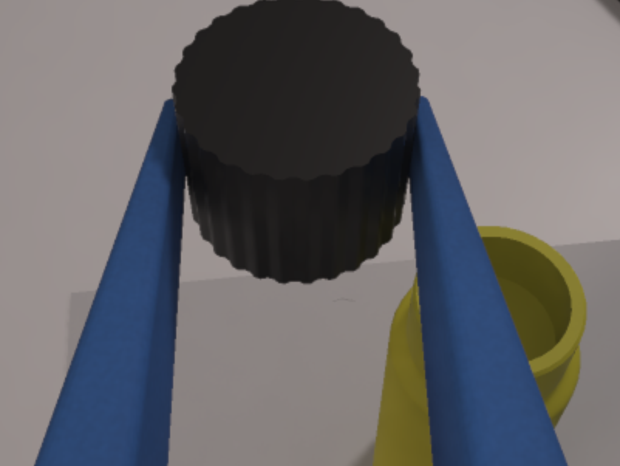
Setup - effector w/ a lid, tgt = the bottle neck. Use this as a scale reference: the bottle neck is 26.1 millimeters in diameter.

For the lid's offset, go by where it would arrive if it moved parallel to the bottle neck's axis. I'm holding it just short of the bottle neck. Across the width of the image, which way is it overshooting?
To the left.

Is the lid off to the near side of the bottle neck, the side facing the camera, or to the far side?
far

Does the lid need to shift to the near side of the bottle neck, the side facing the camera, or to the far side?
near
